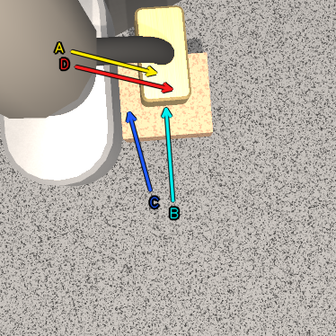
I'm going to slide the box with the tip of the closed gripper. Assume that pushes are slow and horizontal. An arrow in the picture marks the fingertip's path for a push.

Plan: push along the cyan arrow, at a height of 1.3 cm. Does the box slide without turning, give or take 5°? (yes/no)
yes

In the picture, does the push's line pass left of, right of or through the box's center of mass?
Through it

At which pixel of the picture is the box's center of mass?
(165, 99)

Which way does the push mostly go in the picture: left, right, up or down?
up

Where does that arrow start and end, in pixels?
From (173, 200) to (166, 109)
